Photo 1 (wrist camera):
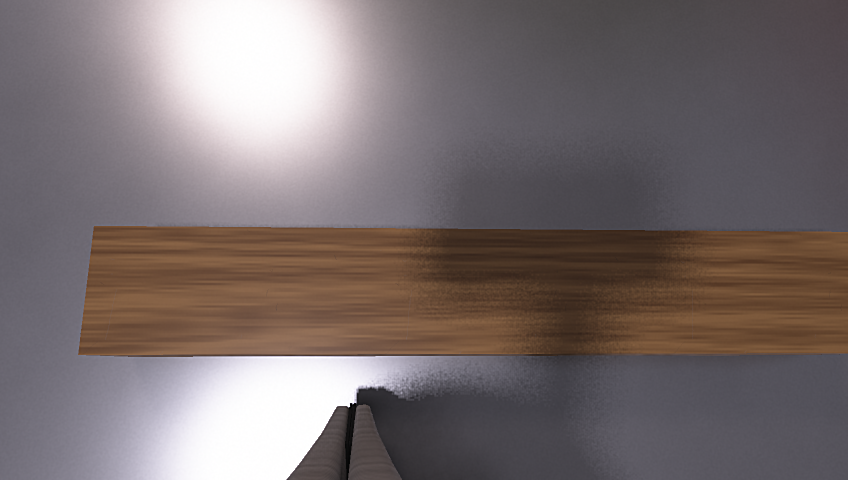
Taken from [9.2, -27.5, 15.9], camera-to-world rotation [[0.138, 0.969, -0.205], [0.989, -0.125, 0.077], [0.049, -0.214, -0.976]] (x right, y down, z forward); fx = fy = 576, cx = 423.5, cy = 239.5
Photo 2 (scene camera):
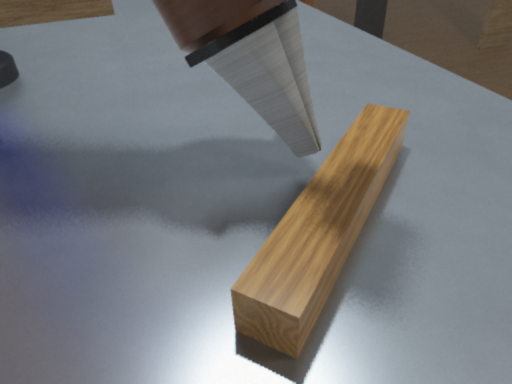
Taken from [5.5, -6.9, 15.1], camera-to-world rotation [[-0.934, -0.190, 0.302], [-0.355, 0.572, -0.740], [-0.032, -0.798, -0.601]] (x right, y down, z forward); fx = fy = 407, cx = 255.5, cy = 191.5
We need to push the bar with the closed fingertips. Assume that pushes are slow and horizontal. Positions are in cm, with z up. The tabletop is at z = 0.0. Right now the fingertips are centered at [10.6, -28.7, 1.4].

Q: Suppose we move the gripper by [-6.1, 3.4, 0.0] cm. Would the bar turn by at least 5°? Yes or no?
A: Yes

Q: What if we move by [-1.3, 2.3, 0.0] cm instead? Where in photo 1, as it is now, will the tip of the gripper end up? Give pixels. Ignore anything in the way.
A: [441, 363]

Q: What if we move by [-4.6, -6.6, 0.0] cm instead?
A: [63, 278]
